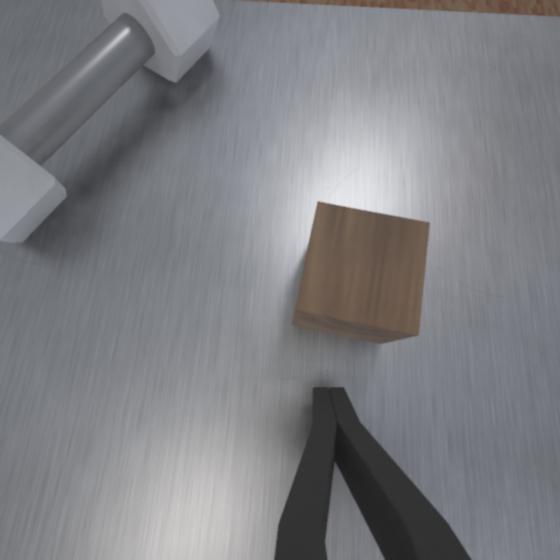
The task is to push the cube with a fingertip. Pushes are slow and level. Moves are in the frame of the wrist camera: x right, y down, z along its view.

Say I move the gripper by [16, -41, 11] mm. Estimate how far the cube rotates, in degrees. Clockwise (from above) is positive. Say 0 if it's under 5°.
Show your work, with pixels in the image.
The push goes from [327, 406] to [355, 318].
In the image, it goes mostly up.
The center of mass is at [352, 279]. Projected to the push's height, it's at [346, 286].
The push's line passes right of the center of mass.
Pushing up, right of the center of mass, turns it counterclockwise.
Answer: -15

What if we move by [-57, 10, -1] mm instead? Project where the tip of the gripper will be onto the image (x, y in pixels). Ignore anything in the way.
[209, 427]
